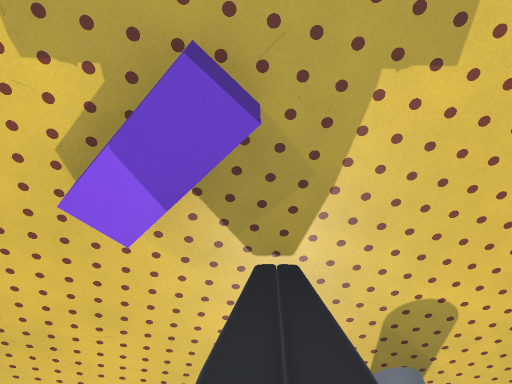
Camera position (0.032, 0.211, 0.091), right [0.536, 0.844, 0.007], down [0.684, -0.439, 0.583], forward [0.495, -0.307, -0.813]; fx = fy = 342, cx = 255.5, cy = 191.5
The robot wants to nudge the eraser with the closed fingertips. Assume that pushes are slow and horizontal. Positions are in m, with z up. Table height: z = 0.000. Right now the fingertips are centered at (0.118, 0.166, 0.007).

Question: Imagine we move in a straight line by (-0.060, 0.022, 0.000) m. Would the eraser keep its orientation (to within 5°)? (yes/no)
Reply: no

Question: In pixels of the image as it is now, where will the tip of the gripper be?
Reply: (231, 106)

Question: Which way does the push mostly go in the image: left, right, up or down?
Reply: up

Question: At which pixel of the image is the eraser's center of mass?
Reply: (156, 156)
